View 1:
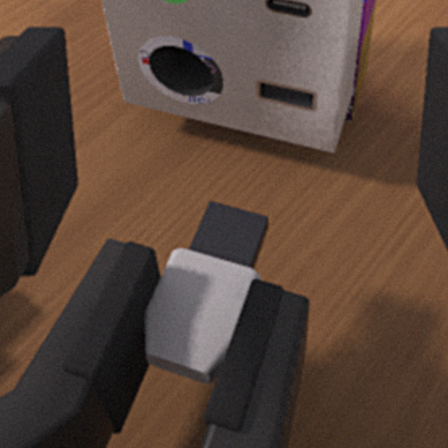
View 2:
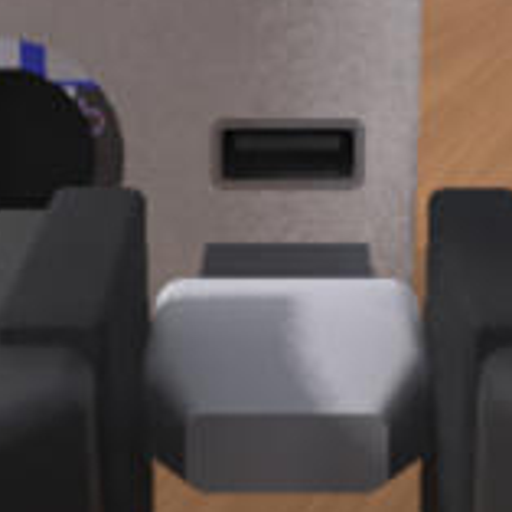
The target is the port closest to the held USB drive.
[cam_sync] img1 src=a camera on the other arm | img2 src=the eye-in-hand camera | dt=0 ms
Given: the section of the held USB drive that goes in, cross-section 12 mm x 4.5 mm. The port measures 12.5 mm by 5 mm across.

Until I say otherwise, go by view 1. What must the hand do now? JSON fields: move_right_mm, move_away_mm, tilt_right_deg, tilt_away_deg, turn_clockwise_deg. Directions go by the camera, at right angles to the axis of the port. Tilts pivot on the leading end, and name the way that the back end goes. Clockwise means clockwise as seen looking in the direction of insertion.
{"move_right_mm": 0.0, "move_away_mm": -0.2, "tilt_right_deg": 0, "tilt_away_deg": 0, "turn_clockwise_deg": 0}
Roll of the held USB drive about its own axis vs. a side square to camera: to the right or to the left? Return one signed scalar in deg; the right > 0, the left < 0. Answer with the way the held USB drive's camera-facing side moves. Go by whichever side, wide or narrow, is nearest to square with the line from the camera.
-14
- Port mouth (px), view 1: (286, 95)
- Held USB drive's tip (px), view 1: (239, 214)
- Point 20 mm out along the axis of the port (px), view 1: (259, 163)
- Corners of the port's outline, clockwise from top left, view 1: (259, 81), (313, 93), (312, 108), (260, 96)
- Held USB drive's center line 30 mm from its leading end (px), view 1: (180, 363)
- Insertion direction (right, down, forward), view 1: [0.32, -0.67, 0.67]
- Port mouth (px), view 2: (287, 154)
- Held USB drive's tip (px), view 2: (286, 270)
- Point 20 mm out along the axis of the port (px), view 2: (287, 217)
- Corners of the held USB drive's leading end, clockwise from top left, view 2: (204, 241), (369, 241), (368, 299), (205, 299)
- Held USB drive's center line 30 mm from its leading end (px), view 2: (286, 446)
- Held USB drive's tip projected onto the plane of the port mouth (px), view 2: (286, 155)
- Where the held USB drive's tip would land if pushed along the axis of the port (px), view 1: (286, 95)
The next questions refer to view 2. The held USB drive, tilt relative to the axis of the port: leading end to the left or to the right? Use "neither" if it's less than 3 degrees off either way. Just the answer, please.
neither
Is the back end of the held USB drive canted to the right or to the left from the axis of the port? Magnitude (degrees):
0 degrees
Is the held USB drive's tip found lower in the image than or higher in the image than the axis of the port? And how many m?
Lower, 0.0001 m
